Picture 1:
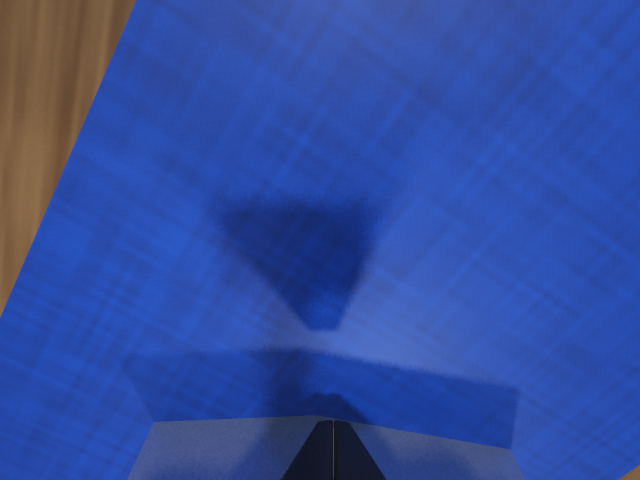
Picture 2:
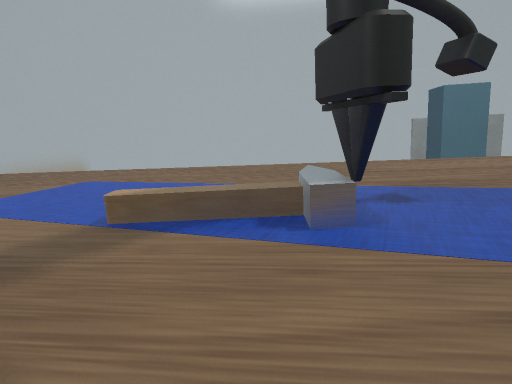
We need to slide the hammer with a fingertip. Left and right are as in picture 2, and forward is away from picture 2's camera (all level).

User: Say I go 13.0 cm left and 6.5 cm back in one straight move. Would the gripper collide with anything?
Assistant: Yes.
